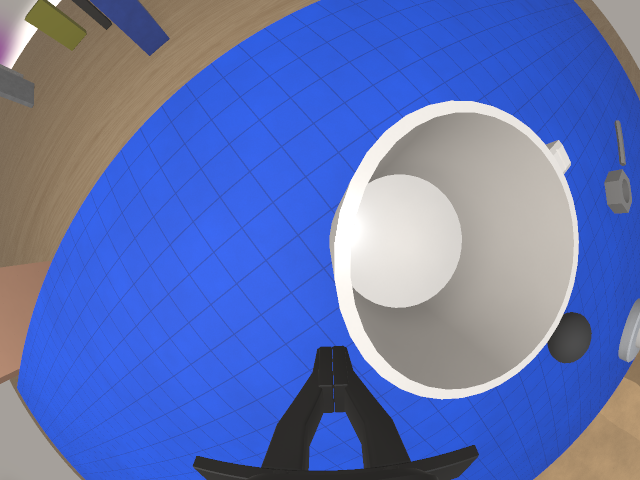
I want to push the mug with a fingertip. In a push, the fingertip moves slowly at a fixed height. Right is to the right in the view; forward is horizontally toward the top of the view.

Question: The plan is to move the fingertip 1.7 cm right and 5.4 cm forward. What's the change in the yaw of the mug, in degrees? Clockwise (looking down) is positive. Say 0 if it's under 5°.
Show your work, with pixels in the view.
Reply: The push goes from (332, 360) to (366, 268).
In the view, it goes mostly up.
The center of mass is at (435, 237). Projected to the push's height, it's at (415, 236).
The push's line passes left of the center of mass.
Pushing up, left of the center of mass, turns it clockwise.
Answer: 6

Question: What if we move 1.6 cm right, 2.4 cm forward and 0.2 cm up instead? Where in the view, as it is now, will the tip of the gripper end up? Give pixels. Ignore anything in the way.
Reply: (362, 324)
